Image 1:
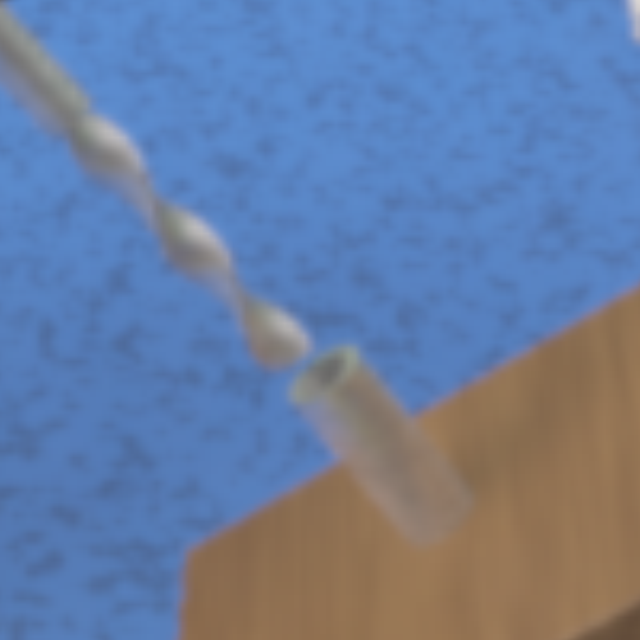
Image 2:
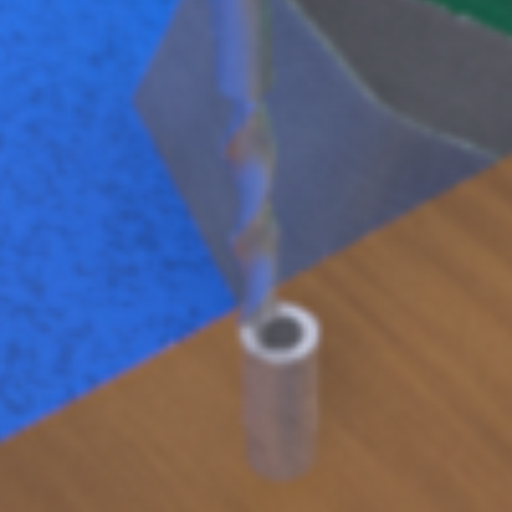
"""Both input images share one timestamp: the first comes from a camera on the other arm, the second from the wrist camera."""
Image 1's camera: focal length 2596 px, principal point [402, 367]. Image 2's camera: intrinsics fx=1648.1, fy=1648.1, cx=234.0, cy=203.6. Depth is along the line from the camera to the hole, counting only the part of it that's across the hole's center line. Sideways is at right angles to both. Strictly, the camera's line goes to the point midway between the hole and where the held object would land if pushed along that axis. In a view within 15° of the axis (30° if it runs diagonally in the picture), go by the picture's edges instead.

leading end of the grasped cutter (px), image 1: [291, 358]
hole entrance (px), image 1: [323, 374]
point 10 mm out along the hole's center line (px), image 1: [258, 295]
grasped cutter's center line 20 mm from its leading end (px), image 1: [150, 205]
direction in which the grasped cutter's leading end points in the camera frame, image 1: [0.60, 0.67, 0.44]
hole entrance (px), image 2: [279, 332]
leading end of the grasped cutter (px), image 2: [258, 317]
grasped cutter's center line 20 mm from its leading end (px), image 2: [250, 171]
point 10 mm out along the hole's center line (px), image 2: [279, 261]
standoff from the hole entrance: 0.0025 m
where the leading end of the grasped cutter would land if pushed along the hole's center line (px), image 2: [258, 334]
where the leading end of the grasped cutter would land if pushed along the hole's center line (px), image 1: [307, 378]

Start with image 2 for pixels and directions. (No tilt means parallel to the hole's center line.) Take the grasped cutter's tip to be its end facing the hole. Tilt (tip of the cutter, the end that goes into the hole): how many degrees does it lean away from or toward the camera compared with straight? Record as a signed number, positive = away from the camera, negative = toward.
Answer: 2°

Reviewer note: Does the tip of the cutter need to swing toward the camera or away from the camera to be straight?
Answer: The tip needs to swing 2° toward the camera.

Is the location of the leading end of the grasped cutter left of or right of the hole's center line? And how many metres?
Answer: 0.0021 m left

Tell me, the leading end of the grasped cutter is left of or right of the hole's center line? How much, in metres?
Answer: 0.0021 m left
